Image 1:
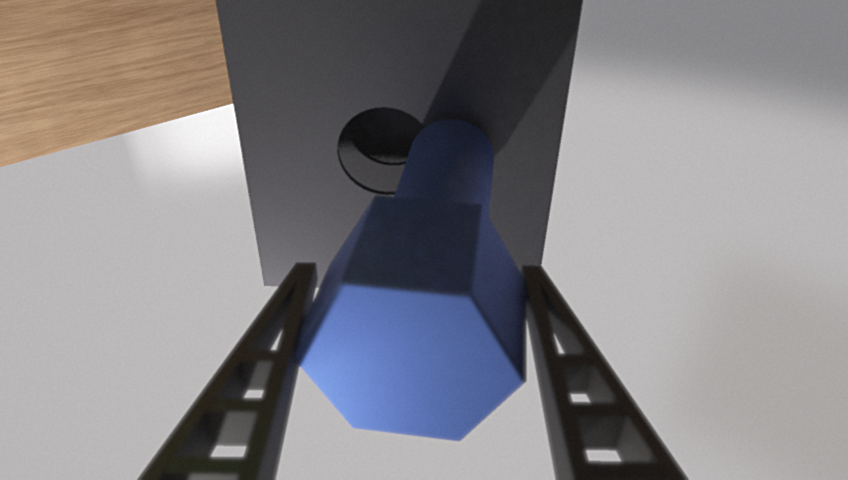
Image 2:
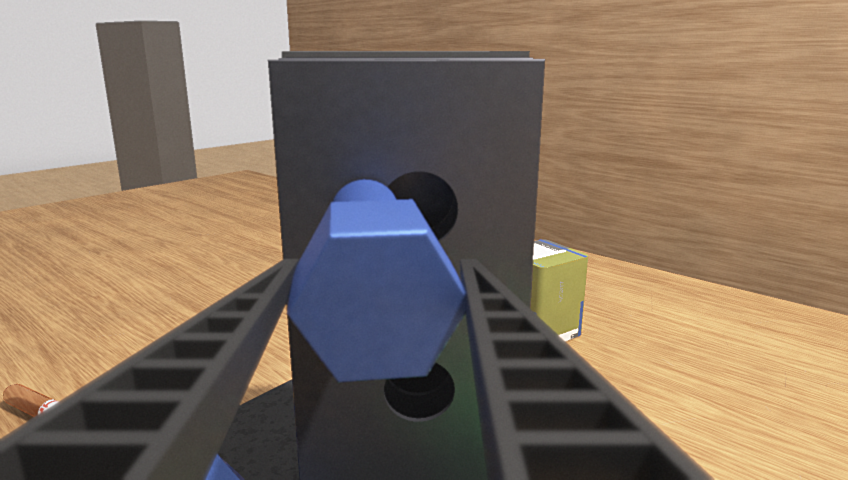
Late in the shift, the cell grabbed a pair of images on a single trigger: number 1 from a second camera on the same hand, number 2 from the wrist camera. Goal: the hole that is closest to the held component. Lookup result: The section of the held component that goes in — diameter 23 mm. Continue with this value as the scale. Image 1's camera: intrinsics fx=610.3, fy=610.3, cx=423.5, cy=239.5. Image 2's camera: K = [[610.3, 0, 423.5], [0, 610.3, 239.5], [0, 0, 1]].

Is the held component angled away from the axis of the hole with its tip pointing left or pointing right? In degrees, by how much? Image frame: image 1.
Right, 6°

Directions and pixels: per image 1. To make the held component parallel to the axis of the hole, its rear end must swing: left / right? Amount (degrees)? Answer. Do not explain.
Right, 6°
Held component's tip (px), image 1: (451, 158)
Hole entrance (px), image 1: (385, 153)
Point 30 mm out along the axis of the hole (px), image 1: (374, 210)
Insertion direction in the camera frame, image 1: [0.04, -0.57, 0.82]
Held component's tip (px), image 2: (365, 212)
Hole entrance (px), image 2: (418, 210)
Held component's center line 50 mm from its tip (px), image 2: (373, 263)
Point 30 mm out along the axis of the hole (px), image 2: (421, 236)
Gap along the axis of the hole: 2.3 mm
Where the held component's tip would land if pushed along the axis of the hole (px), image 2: (365, 211)
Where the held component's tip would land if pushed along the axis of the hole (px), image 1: (451, 154)

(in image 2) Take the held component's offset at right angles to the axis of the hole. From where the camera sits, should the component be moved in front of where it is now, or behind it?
in front

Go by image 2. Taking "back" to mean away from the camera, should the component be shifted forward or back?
forward
